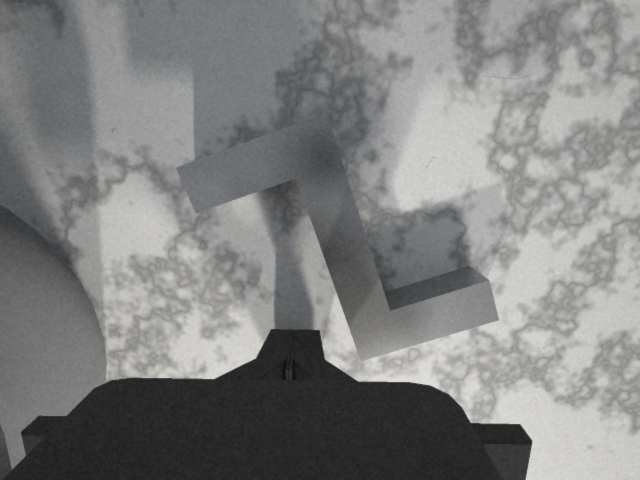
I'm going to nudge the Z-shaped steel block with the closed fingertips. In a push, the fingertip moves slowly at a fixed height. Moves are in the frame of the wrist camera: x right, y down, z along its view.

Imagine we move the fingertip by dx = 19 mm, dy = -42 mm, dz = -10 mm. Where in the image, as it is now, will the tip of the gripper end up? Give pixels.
(347, 241)

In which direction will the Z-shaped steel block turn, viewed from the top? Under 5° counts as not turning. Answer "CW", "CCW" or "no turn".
CCW

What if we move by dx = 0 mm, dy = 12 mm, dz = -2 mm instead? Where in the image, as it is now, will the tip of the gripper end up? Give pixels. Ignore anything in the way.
(295, 382)

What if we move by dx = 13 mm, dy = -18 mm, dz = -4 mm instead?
(329, 305)
